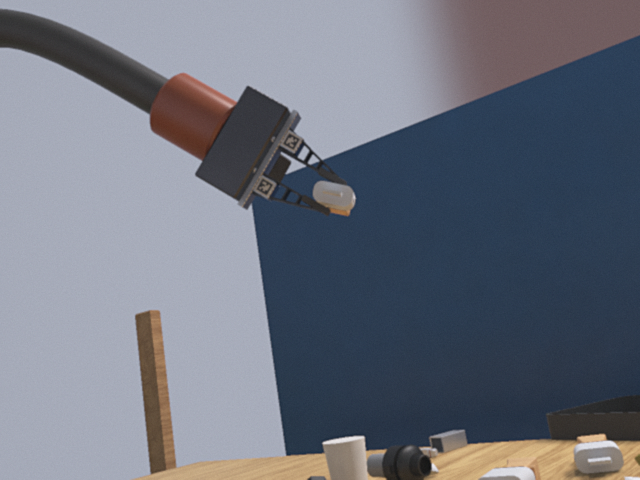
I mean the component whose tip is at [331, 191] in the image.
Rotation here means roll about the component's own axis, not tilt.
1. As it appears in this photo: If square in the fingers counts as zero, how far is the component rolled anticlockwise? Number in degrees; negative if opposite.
18

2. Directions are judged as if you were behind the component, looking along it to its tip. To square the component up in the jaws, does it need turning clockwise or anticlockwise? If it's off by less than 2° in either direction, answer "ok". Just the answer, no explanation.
anticlockwise

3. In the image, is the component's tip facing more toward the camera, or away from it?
toward
